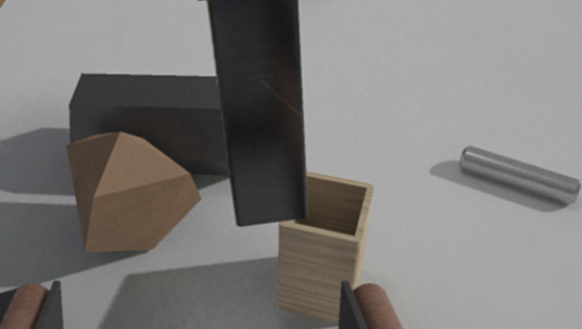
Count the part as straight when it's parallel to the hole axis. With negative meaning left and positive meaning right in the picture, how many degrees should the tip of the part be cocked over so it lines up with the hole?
-4°
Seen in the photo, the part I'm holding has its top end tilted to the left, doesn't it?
Yes
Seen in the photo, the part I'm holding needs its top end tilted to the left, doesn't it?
No
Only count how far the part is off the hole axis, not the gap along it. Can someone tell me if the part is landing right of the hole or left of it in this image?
It's landing left of it.
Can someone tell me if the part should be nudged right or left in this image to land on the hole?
It should be nudged right.
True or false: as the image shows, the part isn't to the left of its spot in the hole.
False
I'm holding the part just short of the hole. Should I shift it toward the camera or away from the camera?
I should shift it away from the camera.
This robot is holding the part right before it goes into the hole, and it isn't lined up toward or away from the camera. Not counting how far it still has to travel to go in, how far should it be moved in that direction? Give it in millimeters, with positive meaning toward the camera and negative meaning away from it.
-11 mm
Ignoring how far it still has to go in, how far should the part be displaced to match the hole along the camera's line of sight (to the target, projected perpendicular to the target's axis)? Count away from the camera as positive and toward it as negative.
+11 mm
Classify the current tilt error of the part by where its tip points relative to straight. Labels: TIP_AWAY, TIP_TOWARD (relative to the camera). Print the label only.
TIP_TOWARD
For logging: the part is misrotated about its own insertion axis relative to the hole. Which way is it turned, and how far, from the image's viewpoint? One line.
counterclockwise 23 degrees
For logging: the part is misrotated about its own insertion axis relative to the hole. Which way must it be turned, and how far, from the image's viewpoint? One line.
clockwise 23 degrees
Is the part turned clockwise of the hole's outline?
No.
